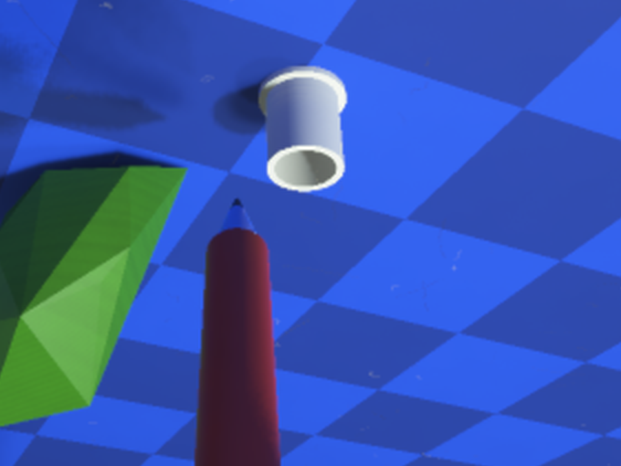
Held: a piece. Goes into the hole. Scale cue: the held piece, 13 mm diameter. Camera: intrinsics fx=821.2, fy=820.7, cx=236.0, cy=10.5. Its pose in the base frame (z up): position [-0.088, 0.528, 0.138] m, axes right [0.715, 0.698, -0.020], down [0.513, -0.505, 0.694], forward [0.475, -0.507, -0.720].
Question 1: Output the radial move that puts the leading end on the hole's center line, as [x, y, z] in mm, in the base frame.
[11.8, 11.0, 0.0]
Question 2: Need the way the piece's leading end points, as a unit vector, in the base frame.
[0.26, -0.30, -0.92]
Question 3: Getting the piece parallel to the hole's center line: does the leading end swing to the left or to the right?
right
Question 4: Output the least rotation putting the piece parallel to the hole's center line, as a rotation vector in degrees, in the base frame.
[18, 16, 0]
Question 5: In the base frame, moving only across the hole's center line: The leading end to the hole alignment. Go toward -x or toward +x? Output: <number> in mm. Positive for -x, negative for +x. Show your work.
Move to the right ≈ 16.1 mm, along [0.69, 0.72, 0.00]
Move further from the camera ≈ 1.0 mm, along [0.72, -0.69, 0.00]
x: 16.1 × 0.69 + 1.0 × 0.72 = 11.8 mm
So: -11.8
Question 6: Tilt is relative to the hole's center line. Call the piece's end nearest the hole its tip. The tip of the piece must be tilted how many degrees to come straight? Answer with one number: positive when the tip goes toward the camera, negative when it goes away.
+23°
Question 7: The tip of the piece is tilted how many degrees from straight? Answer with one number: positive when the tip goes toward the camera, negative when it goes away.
-23°
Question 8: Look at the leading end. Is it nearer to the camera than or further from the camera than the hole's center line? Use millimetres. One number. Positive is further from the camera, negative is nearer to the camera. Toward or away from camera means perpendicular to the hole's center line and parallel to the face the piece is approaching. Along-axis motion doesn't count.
-1.0
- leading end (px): (237, 200)
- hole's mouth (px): (305, 168)
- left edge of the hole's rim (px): (274, 169)
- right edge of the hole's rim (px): (337, 168)
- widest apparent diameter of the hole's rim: 63 px
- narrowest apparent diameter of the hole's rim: 37 px
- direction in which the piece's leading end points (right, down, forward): [0.00, -0.35, 0.94]
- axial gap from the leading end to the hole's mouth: 9.3 mm
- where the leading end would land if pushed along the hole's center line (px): (237, 166)
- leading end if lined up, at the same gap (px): (307, 202)
